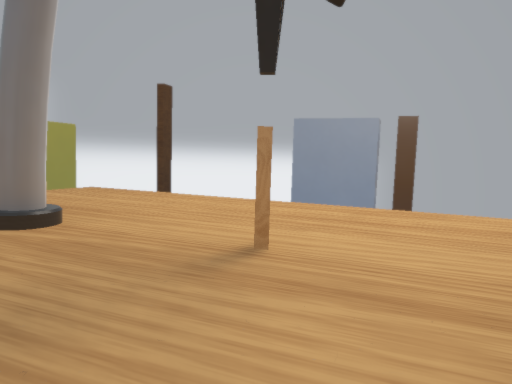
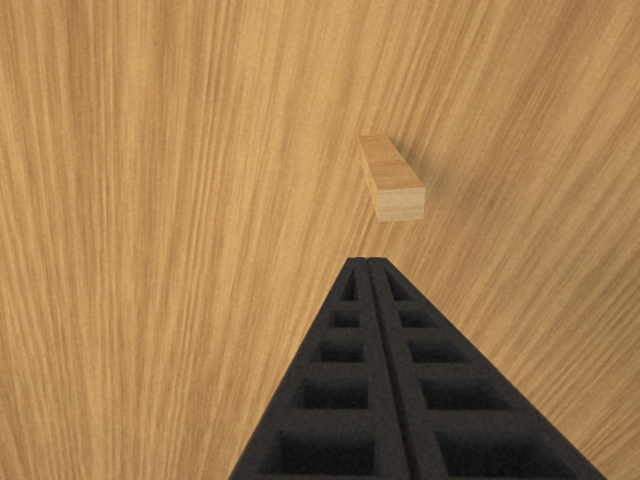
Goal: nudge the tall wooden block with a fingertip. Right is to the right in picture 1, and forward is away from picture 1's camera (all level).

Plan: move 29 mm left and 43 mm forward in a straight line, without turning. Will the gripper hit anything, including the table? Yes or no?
No
